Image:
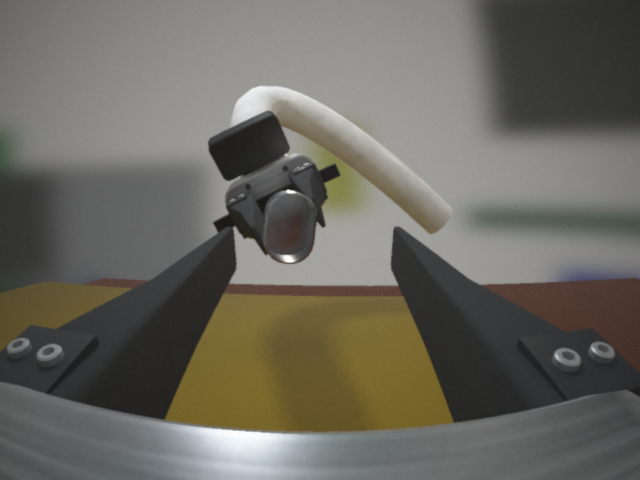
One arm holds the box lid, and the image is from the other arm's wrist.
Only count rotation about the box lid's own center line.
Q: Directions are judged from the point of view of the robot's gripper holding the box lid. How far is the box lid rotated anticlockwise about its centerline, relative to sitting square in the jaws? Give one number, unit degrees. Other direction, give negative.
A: 31.6
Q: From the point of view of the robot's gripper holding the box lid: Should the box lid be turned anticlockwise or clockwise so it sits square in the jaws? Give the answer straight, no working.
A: clockwise
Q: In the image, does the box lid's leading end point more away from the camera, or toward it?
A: toward
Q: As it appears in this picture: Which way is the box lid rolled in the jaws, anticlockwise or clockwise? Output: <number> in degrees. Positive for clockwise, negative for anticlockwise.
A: 31.6
